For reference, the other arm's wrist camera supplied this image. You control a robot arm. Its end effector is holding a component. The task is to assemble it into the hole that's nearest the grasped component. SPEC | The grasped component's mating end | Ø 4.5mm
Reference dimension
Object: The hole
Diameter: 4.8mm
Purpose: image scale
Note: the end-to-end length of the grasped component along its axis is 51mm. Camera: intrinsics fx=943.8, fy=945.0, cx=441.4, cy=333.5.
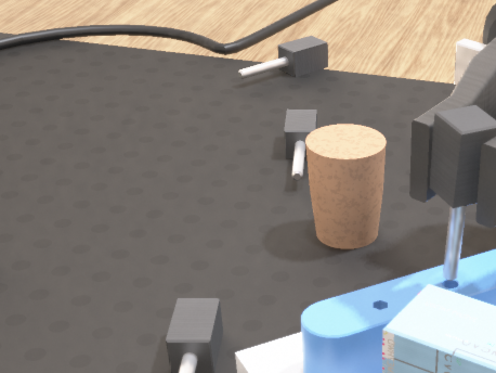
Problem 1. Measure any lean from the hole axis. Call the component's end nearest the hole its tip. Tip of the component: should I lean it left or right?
Right.
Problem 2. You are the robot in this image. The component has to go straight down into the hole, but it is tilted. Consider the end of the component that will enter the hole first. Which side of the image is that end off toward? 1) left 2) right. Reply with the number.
1
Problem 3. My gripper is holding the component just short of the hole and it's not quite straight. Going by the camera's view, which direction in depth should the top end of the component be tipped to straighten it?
Away from the camera
